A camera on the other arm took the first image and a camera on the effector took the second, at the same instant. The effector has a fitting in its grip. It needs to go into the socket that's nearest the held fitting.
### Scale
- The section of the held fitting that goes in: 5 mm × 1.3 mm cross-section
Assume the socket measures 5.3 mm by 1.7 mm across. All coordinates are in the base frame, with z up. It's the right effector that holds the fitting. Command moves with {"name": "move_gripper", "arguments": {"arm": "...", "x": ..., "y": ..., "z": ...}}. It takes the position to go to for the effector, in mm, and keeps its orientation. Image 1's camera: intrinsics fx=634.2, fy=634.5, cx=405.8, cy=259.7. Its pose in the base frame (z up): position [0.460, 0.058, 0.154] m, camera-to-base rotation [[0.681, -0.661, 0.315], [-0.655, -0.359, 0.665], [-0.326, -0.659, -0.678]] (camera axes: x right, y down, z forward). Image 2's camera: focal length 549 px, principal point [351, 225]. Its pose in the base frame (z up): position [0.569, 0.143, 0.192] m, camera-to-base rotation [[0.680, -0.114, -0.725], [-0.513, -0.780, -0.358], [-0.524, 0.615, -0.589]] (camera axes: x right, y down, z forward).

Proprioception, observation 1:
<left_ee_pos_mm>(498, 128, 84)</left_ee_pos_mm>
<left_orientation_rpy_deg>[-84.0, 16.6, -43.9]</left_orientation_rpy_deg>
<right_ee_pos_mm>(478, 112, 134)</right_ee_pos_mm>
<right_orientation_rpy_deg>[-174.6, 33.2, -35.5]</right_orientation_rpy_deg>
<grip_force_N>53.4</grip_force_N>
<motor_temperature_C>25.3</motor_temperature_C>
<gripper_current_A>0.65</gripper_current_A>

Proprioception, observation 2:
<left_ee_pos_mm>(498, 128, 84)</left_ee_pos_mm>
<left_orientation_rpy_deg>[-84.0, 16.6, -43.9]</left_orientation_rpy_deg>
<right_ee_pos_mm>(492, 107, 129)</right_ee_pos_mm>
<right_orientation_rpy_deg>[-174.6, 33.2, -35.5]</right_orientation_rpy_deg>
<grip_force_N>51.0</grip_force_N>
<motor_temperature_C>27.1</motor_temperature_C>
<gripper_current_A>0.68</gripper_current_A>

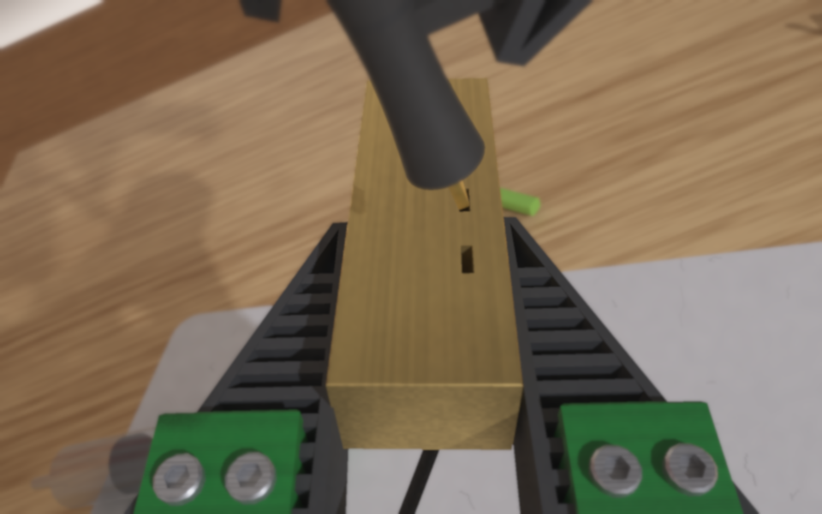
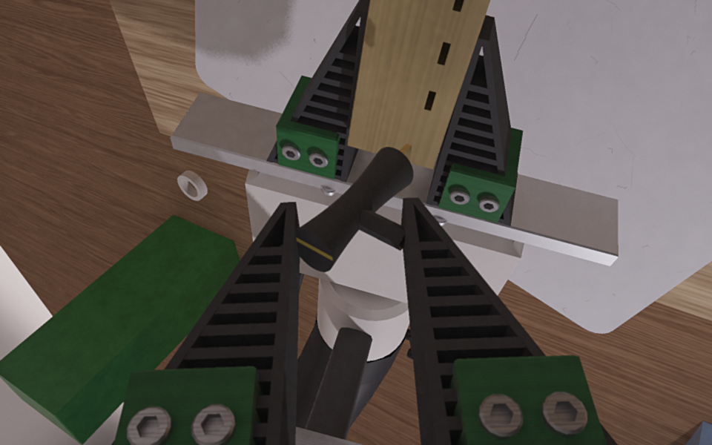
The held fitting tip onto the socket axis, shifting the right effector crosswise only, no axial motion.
{"name": "move_gripper", "arguments": {"arm": "right", "x": 496, "y": 109, "z": 129}}
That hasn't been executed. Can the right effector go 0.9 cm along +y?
{"name": "move_gripper", "arguments": {"arm": "right", "x": 492, "y": 116, "z": 129}}
